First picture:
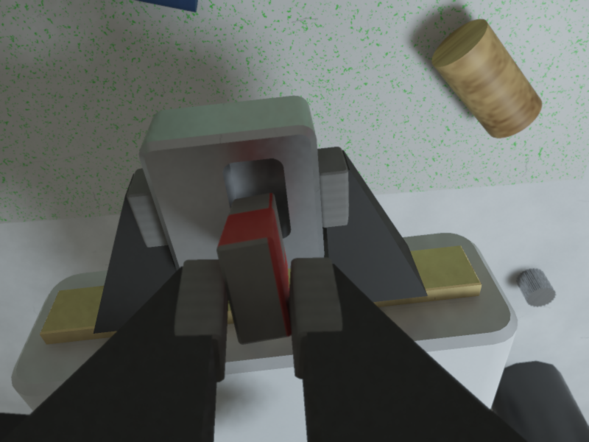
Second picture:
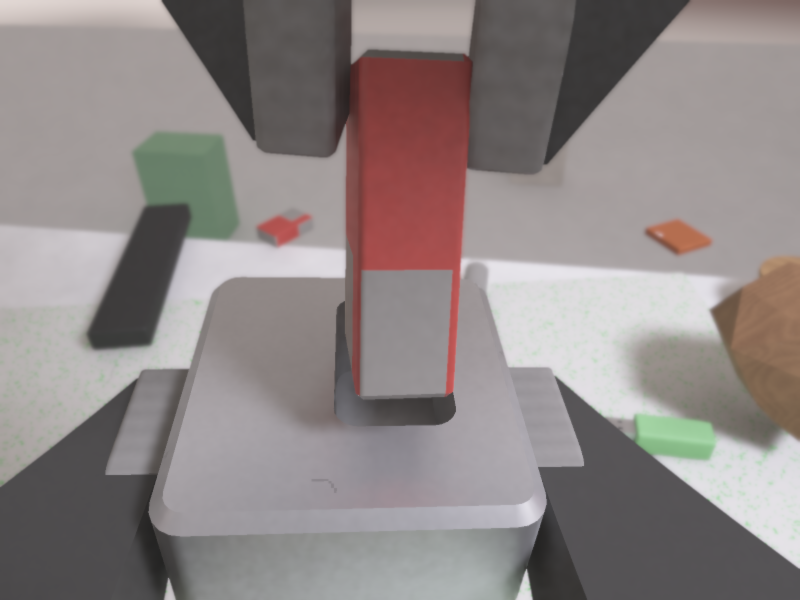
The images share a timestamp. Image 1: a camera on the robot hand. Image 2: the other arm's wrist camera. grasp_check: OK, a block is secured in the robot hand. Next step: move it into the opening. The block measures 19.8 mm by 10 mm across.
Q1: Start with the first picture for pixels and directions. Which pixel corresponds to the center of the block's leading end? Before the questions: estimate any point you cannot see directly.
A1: (261, 233)

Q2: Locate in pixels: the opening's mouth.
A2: (258, 203)

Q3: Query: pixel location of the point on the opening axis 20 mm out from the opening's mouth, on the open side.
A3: (259, 258)

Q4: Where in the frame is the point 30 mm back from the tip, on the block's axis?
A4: (255, 287)

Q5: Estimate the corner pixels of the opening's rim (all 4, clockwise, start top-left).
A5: (220, 164), (282, 157), (292, 237), (237, 243)

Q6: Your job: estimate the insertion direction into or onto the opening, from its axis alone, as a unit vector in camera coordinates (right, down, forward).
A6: [-0.07, -0.61, 0.79]

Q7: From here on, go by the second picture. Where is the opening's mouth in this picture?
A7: (391, 354)

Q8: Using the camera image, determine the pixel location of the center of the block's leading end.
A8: (393, 363)

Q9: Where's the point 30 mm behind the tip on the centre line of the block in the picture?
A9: (401, 89)

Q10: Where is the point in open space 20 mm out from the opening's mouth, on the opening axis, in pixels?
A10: (399, 216)

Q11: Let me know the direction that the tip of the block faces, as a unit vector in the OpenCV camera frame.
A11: [-0.03, 0.96, 0.29]

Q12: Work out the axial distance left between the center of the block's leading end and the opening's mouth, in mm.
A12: 4 mm

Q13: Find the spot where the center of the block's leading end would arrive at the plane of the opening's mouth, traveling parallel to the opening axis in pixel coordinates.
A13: (391, 389)

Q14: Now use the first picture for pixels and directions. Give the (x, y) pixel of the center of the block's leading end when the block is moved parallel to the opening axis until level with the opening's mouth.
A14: (260, 223)

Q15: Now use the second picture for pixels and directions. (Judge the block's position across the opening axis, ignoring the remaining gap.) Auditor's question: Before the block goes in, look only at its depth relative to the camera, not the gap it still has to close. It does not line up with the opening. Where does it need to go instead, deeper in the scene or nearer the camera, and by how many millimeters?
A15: Deeper in the scene, 6 mm

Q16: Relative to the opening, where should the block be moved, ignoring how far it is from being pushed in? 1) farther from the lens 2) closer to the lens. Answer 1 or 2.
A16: 1

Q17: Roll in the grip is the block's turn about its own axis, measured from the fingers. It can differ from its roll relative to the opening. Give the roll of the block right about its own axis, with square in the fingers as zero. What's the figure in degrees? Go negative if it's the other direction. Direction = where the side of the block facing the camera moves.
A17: 10.7

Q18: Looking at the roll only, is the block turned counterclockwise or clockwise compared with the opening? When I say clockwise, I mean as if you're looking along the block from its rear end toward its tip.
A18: counterclockwise

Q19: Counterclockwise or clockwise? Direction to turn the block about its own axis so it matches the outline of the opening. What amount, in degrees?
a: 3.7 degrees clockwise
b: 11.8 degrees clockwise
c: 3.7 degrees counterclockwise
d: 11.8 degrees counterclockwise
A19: a

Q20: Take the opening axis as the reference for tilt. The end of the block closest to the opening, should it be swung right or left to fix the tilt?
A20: It should be swung left.

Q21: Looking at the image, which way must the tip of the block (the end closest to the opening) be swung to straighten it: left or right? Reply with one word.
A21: left

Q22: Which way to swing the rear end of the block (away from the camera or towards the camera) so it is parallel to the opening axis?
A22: towards

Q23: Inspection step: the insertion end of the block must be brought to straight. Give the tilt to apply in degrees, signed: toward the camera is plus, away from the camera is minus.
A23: -19.9°

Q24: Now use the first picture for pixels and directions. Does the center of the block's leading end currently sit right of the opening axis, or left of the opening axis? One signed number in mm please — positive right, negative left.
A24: 0
